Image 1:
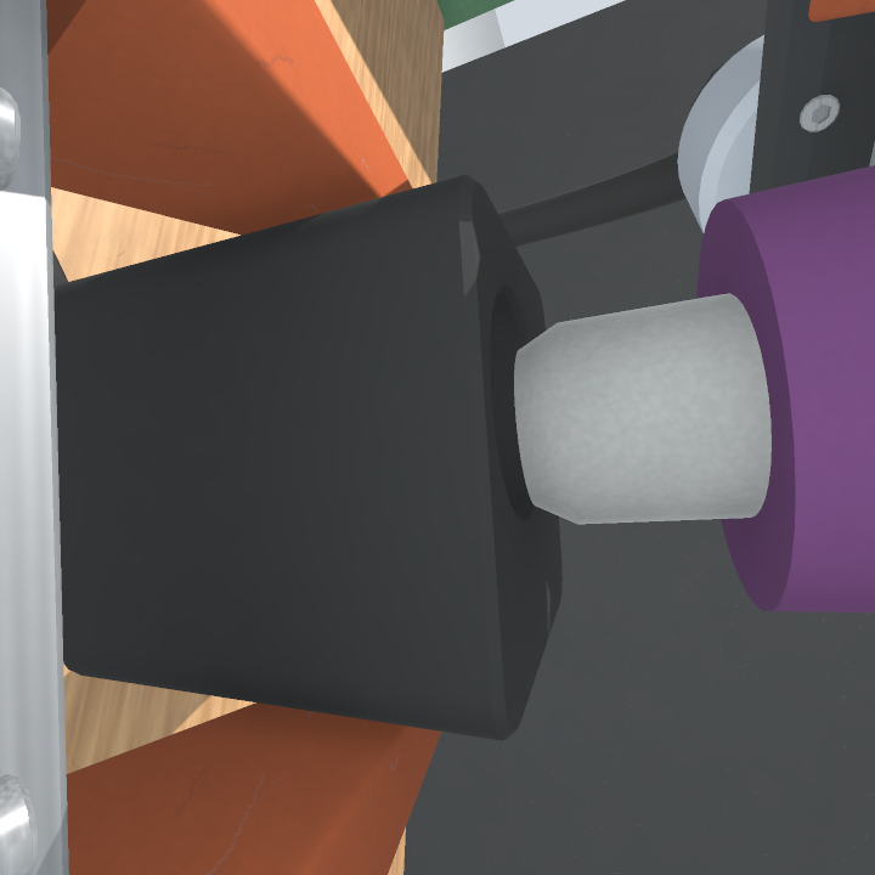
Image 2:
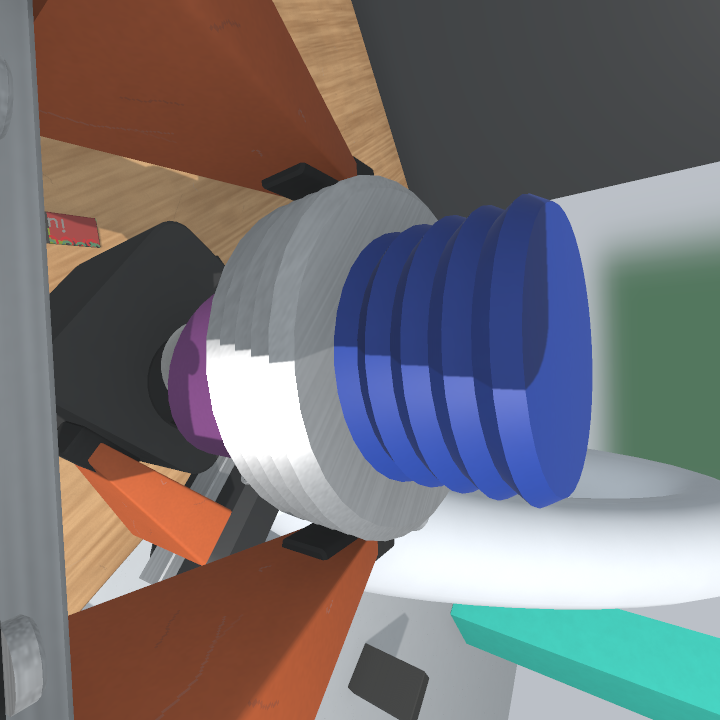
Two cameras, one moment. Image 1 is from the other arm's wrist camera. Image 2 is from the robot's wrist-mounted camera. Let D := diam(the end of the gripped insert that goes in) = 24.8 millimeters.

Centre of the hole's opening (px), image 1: [519, 403]
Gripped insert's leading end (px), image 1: [529, 427]
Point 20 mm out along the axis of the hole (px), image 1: [703, 386]
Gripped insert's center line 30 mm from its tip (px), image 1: [809, 398]
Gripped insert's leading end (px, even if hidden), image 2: [198, 366]
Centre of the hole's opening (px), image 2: [200, 380]
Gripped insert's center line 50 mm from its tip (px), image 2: [329, 360]
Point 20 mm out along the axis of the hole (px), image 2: [244, 379]
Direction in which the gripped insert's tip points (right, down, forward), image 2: [-0.77, 0.03, 0.63]
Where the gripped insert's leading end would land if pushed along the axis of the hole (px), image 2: [197, 366]
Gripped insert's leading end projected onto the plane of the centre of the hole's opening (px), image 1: [525, 427]
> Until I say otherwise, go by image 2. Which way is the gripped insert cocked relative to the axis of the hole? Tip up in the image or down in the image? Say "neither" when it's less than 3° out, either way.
neither
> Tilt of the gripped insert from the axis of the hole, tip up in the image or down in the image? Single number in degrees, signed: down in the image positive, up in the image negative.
-1
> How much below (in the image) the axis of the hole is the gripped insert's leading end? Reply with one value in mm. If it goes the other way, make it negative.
-4.1
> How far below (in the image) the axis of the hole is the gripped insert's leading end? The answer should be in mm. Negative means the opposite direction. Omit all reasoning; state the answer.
-4.1
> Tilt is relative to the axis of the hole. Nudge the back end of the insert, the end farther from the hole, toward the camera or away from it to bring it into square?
Away from it
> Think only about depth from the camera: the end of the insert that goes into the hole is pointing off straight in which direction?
Away from the camera
